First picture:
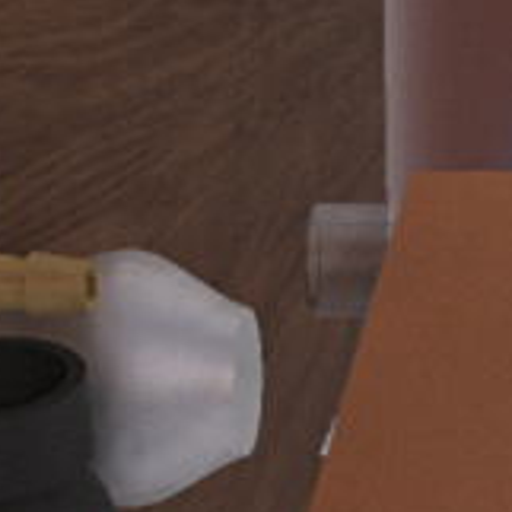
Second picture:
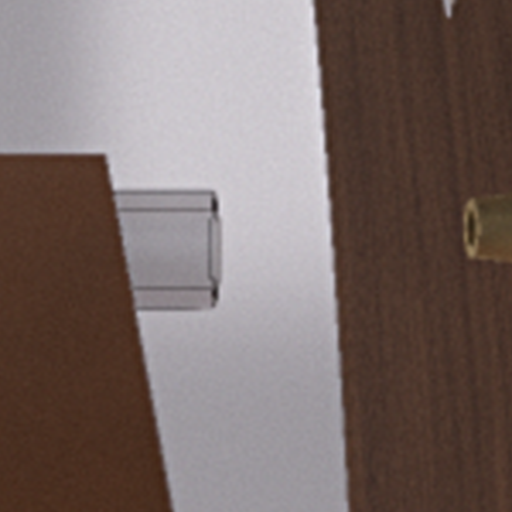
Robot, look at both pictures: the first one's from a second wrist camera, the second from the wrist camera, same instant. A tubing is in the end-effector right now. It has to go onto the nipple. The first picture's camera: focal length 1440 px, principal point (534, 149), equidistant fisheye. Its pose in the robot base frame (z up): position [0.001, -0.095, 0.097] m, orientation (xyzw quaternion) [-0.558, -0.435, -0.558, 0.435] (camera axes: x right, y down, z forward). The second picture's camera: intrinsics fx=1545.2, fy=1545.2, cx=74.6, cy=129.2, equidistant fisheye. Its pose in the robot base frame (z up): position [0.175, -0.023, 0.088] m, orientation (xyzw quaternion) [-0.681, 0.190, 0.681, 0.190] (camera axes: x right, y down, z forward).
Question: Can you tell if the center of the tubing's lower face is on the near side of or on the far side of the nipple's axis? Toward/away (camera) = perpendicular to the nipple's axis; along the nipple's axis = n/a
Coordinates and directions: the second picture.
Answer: far side
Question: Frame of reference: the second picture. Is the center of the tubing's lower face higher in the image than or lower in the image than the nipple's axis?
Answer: lower
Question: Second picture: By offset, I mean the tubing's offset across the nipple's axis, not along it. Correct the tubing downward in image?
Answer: No
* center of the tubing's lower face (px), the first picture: (313, 260)
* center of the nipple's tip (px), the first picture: (90, 285)
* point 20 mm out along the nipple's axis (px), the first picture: (277, 288)
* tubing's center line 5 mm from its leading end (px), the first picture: (362, 260)
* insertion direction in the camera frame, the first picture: [-1.00, 0.00, 0.00]
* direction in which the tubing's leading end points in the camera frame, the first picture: [-1.00, 0.00, 0.00]
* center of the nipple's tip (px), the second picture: (471, 228)
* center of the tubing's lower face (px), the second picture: (214, 249)
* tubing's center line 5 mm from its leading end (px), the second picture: (161, 249)
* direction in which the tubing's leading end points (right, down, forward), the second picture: [1.00, 0.00, 0.00]
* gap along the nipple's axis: 24.0 mm
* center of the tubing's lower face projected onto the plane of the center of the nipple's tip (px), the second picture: (464, 247)
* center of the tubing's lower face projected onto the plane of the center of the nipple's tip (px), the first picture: (86, 257)
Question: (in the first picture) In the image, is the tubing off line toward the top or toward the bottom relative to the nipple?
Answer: Toward the top
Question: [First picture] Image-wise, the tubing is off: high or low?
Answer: High
